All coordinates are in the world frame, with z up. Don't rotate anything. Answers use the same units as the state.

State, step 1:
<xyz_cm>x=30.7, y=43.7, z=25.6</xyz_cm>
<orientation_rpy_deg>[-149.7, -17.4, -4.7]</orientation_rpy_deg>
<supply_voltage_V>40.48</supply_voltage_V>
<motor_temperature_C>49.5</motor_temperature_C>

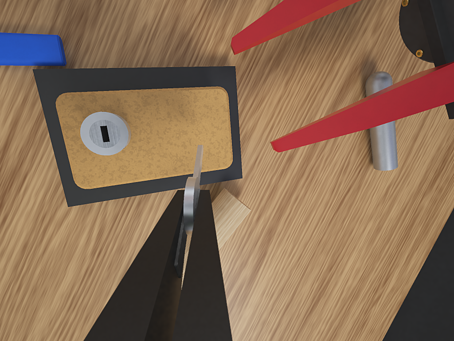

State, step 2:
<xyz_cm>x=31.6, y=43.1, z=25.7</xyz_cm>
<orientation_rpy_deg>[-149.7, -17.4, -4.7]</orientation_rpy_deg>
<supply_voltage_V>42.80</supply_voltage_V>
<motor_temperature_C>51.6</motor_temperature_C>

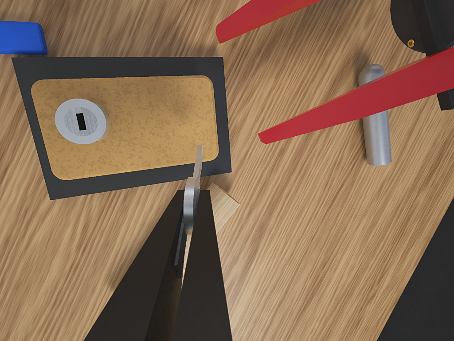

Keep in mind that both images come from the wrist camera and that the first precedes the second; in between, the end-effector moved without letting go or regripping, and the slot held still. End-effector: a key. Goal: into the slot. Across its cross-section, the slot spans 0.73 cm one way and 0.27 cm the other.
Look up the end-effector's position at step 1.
x=30.7, y=43.7, z=25.6
